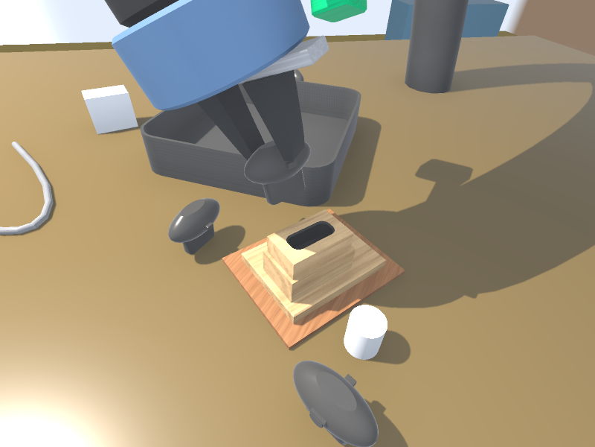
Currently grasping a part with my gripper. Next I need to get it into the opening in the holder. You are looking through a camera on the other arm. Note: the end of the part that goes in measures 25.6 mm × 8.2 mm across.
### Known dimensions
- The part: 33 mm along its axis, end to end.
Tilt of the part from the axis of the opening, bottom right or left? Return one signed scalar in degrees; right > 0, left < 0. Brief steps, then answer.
Bottom at (286, 195)
30 mm back along its center line: (275, 147)
If it were straight, that would be at (287, 151)
The difference has a component of 13.0 px left
At about 1.83 px/mm, that's 13.0 / 1.83 = 7.1 mm
Its tail end leans asin(7.1 / 30) = 14° that way, so its bottom points right
So: 14
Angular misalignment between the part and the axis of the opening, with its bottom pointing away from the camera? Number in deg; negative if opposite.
-12
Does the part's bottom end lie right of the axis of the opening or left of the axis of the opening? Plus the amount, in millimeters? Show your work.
Bottom at (286, 195), opening at (310, 234)
Gap along the axis ≈ 12.4 mm
Pushed straight in, it lands at (286, 211)
Its miss has a component of 25.7 px left
Scale that way ≈ 1.67 px/mm
Offset = 25.7 / 1.67 = 15.4 mm
So: 15.4 mm left
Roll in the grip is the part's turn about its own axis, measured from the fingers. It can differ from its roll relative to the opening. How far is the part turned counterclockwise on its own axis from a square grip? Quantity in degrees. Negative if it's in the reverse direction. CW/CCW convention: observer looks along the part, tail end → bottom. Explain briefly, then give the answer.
Across its bottom, its midline runs from (270, 204) to (302, 187)
Square in the fingers, that would run from (274, 205) to (298, 186)
So it's rolled about 16° clockwise
So: -16
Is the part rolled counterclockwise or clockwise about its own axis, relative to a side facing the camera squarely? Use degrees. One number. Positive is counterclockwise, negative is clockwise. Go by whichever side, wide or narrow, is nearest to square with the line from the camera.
30
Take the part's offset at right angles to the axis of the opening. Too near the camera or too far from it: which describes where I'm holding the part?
Too far from it.
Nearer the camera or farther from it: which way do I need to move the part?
Nearer the camera.
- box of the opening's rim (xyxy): [285, 220, 335, 250]
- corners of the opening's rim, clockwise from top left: (285, 238), (323, 220), (335, 230), (296, 250)
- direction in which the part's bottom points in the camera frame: [0.19, 0.85, 0.49]
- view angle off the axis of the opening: 47°
